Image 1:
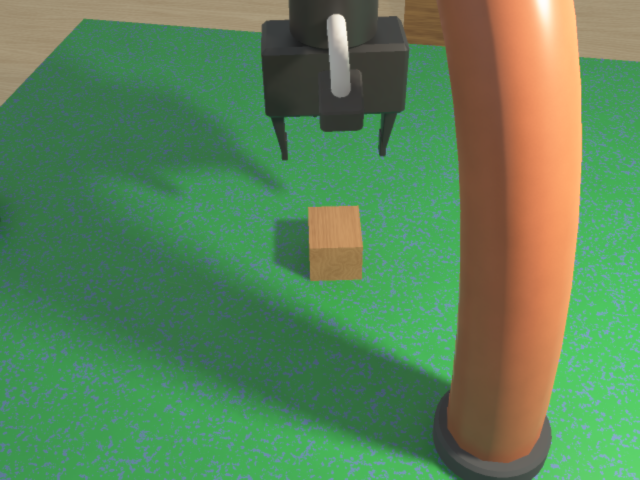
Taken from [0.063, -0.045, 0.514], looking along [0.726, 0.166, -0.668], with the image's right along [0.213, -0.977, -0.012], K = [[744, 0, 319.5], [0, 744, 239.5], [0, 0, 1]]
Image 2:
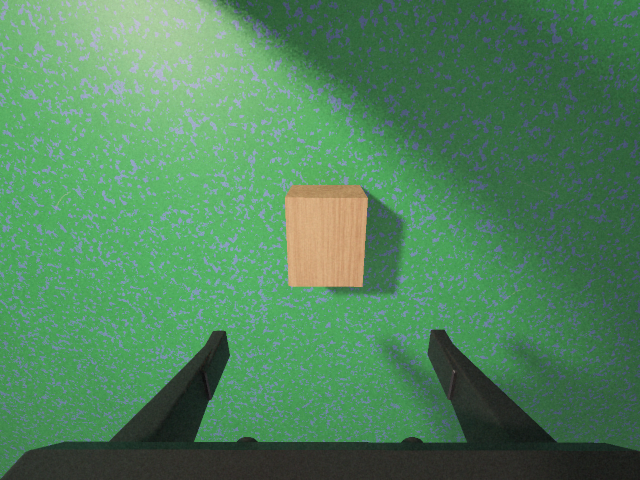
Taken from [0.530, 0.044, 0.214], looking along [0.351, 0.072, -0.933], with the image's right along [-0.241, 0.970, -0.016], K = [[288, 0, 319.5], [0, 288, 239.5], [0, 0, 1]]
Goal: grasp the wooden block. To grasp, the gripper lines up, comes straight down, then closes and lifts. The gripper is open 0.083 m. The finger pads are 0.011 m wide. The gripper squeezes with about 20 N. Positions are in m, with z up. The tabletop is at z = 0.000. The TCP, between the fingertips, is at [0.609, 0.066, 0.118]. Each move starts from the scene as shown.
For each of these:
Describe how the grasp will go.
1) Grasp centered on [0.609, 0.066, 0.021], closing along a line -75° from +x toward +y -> It's held firmly, and lifts cleanly.
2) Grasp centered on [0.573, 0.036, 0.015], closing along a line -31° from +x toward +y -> It slips out as the fingers close.
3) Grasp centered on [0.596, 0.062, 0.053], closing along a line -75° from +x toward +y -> The fingers miss it, and close on air.
